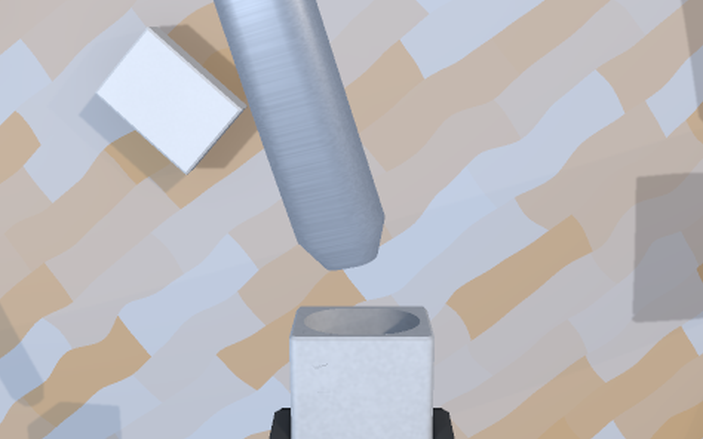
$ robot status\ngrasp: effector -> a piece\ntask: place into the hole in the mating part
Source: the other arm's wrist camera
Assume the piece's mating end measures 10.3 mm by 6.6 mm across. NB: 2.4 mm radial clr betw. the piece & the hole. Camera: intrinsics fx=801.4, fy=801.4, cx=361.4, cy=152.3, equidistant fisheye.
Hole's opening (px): (361,320)
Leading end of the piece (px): (351,260)
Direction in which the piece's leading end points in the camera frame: [0.29, 0.92, 0.26]
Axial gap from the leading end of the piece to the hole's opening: 10.9 mm
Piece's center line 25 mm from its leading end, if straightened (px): (351,35)
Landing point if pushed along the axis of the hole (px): (351,352)

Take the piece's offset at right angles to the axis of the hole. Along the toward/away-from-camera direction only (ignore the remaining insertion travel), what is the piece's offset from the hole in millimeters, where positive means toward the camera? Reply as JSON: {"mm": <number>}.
{"mm": 12.4}

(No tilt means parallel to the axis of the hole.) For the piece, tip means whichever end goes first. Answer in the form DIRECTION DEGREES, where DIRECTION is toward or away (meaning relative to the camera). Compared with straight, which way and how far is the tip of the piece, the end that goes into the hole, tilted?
away 11

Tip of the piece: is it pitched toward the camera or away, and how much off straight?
Away, 11°

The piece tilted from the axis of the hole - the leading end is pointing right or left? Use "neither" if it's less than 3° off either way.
Right

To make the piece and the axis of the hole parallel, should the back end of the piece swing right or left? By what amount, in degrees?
Right, 17°

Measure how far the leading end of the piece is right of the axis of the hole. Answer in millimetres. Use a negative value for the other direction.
-1.2

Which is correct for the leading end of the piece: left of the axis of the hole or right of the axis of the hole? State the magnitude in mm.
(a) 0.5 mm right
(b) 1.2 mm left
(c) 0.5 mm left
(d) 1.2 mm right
b

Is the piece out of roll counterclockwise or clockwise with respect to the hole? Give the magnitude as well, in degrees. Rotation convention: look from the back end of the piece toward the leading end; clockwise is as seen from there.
Clockwise, 15°

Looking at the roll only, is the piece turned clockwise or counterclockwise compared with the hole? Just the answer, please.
Clockwise
